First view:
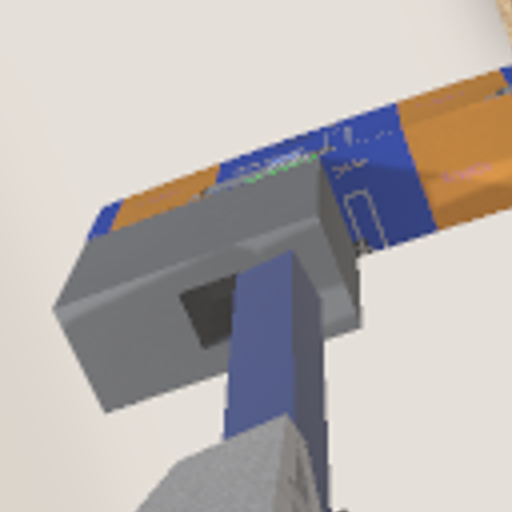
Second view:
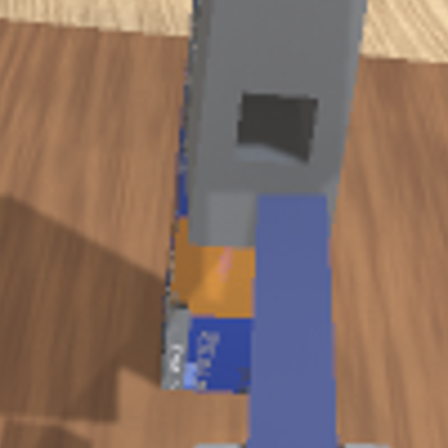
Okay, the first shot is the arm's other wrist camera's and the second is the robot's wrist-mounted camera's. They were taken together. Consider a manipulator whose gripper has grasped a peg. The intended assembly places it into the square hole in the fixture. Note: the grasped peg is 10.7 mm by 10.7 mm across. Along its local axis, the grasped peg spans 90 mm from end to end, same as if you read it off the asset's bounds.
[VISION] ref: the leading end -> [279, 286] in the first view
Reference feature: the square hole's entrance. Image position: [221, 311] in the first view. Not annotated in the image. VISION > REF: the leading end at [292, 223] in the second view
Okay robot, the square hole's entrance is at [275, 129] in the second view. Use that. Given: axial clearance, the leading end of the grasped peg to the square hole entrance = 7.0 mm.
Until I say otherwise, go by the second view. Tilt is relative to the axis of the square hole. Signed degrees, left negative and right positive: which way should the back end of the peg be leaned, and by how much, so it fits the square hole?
+4.2°

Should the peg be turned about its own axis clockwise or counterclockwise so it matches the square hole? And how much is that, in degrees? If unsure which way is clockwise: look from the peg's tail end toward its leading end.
Clockwise, 6.4°

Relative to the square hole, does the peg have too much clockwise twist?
No.

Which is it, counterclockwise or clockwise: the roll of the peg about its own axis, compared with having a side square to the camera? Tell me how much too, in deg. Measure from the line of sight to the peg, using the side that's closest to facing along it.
Clockwise, 0.5°

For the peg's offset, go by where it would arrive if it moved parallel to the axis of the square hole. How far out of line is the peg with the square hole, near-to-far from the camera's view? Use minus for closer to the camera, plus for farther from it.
+13.2 mm

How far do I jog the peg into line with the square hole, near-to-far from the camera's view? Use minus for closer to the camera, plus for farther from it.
-13.2 mm

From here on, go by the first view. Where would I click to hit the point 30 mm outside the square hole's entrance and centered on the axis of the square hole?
[206, 387]

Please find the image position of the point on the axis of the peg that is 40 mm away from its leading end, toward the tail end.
[276, 410]

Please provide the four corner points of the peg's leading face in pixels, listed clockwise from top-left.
[236, 274], [292, 248], [321, 298], [265, 323]

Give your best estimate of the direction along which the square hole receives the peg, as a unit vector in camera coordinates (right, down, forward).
[0.01, -0.54, 0.84]

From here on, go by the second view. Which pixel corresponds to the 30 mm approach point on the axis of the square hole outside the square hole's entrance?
[289, 233]

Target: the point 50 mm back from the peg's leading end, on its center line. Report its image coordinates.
[291, 433]

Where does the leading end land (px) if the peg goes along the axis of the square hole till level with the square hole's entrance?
[289, 200]

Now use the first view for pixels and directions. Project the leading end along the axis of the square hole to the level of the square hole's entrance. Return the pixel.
[280, 271]
